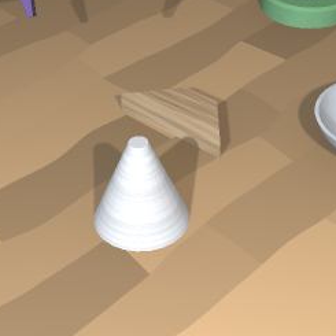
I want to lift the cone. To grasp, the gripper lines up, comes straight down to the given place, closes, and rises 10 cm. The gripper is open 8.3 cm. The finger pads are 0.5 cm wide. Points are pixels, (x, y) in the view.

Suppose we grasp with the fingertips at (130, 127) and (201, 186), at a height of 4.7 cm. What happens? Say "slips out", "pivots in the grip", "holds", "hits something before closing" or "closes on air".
closes on air
